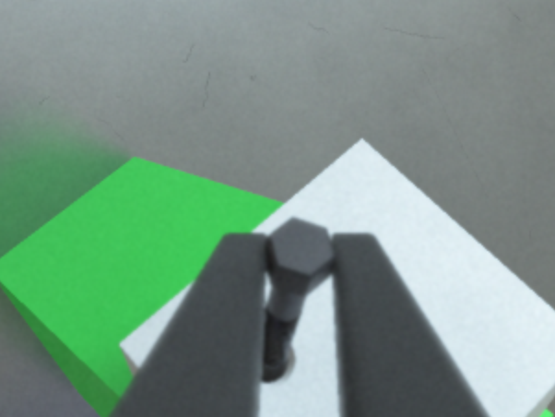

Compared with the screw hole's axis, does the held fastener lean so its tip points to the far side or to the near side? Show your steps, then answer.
Tip at (271, 352)
20 mm back along its center line: (290, 285)
If it were straight, that would be at (267, 299)
The difference has a component of 13.6 px to the far side
At about 7.52 px/mm, that's 13.6 / 7.52 = 1.8 mm
Its rear end leans asin(1.8 / 20) = 5° that way, so its tip points to the near side
Answer: near side

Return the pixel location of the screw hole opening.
(267, 359)

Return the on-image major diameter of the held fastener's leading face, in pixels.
34

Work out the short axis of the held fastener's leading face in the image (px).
31

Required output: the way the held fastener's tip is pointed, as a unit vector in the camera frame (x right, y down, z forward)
[-0.14, 0.66, 0.74]

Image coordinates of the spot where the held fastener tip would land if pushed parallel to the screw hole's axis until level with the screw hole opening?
(271, 360)
